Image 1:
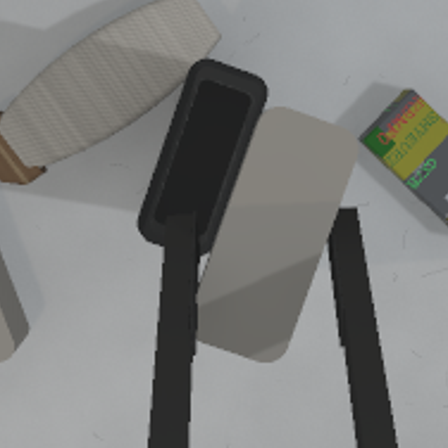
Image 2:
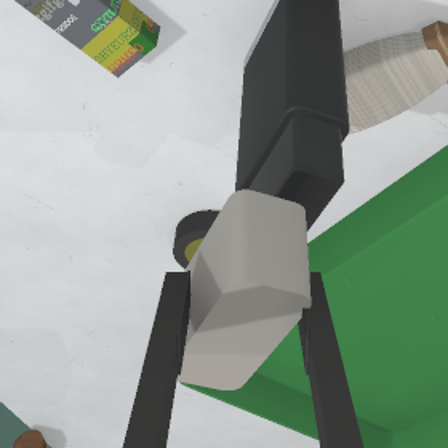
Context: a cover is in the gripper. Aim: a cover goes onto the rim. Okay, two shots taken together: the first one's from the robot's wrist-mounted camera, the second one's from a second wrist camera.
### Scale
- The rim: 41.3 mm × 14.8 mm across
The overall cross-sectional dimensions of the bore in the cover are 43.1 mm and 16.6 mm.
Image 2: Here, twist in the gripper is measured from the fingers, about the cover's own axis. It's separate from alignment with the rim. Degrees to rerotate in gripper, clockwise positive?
-22°
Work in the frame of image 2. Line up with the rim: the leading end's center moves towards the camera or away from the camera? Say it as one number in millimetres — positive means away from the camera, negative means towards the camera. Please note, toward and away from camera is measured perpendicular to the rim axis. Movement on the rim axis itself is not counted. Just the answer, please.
11
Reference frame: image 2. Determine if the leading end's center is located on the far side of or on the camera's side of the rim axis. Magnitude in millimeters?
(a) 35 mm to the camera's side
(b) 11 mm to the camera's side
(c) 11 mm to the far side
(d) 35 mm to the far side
b
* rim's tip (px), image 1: (202, 162)
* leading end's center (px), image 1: (270, 221)
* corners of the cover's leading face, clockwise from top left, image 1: (264, 101), (351, 133), (276, 339), (189, 310)
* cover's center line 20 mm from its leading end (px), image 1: (272, 233)
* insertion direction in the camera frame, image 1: [-0.11, -0.10, 0.99]
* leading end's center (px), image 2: (237, 251)
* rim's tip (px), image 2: (289, 216)
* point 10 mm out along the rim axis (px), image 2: (289, 245)
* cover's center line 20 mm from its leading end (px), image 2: (235, 322)
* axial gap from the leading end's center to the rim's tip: 21 mm
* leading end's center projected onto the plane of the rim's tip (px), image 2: (241, 187)
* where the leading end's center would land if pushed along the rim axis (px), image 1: (264, 211)
